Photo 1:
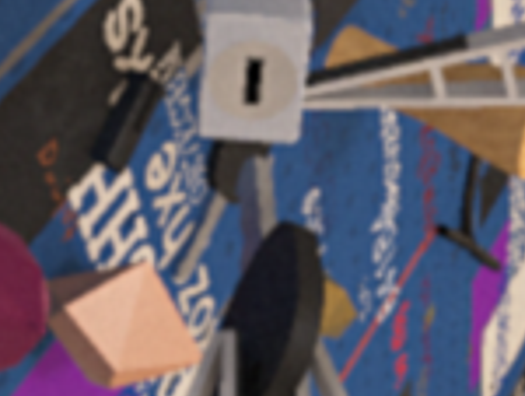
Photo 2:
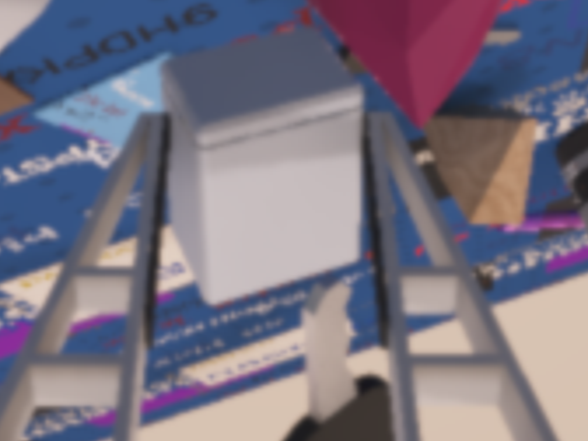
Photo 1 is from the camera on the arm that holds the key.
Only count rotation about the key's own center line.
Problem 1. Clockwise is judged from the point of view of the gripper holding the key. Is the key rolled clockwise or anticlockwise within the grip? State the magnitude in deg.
Clockwise, 25.1°
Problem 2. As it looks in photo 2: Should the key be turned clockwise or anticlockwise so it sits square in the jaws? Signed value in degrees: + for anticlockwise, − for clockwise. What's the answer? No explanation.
-25.1
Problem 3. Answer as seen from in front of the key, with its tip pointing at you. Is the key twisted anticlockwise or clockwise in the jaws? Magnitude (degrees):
Anticlockwise, 25.1°
